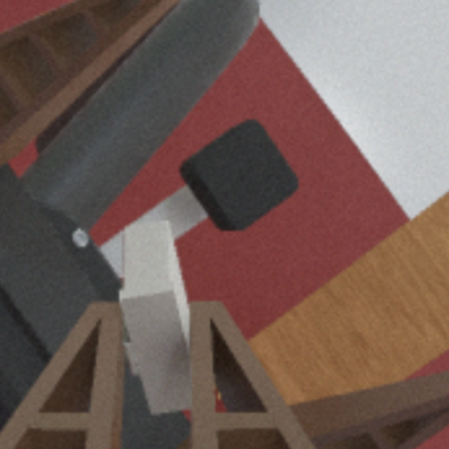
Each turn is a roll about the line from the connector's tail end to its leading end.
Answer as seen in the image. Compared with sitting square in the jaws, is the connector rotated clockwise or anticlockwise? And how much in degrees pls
Anticlockwise, 10°
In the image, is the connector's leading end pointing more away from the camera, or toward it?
Away
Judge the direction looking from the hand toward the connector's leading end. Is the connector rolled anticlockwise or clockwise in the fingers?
Anticlockwise
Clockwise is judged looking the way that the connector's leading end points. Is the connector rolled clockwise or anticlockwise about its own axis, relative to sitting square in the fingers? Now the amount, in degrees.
Anticlockwise, 10°
